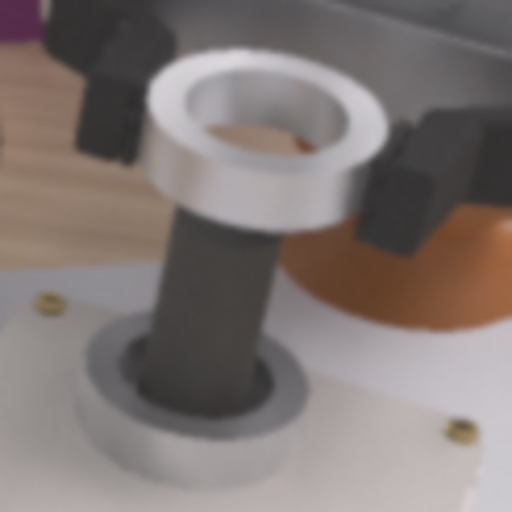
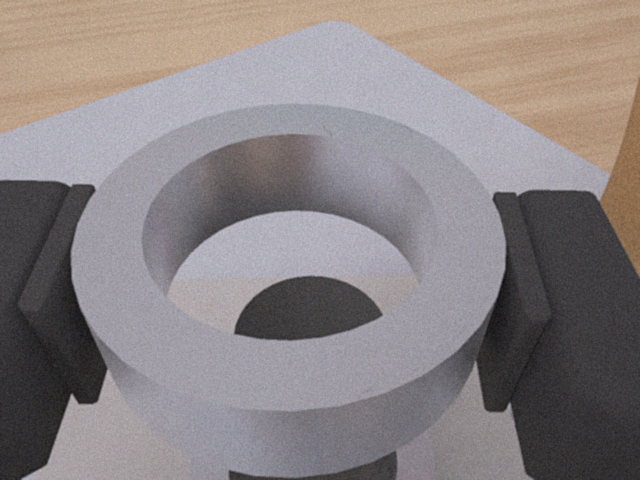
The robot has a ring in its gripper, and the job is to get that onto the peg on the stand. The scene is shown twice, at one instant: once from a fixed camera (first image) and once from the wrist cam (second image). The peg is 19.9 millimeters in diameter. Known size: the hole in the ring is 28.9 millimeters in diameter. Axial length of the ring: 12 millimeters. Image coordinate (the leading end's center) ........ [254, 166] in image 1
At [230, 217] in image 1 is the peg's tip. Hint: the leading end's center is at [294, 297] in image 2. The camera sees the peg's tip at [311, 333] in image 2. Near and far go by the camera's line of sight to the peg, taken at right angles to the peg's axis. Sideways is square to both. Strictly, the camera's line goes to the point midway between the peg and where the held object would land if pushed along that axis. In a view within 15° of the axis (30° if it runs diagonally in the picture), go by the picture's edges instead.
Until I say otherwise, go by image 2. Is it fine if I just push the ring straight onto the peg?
Yes. It's lined up and straight, so guide it straight on.

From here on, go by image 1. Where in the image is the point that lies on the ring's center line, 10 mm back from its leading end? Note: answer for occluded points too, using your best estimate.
[264, 120]

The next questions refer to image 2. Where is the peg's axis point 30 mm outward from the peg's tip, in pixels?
[308, 141]

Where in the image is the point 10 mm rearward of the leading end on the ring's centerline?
[292, 234]

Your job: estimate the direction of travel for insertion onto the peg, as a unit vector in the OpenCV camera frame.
[-0.01, 0.70, 0.72]

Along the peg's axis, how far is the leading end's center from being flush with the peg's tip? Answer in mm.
10.4 mm

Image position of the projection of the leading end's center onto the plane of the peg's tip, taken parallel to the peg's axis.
[297, 350]

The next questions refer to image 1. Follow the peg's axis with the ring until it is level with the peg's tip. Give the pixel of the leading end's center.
[244, 213]
